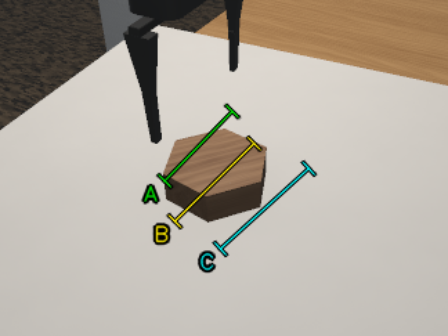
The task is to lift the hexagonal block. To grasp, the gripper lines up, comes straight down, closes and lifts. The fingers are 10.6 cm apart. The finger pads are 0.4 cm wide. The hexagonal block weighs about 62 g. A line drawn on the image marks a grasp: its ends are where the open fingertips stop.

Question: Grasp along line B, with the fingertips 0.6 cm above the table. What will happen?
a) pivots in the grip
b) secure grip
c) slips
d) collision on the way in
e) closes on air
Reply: b
